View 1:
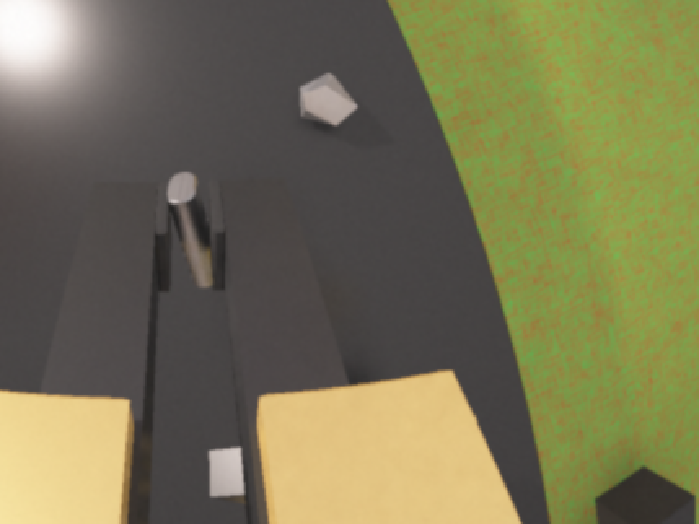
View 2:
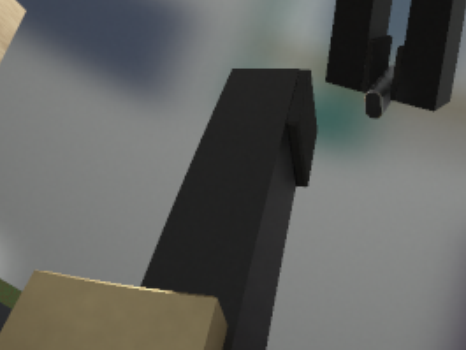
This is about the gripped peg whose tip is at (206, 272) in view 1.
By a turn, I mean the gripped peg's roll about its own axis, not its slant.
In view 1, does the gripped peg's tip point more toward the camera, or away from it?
away

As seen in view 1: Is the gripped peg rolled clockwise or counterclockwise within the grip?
clockwise
